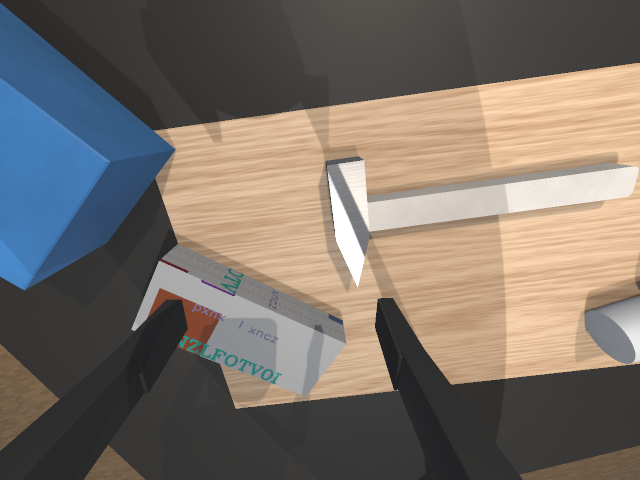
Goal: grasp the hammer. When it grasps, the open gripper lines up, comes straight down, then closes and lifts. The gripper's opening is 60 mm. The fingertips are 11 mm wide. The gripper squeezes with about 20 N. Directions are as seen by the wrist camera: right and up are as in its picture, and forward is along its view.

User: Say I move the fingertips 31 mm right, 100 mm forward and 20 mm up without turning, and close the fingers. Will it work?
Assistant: Yes.

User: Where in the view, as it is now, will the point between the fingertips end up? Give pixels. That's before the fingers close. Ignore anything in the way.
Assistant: [348, 244]

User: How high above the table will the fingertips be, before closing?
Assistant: 10 mm
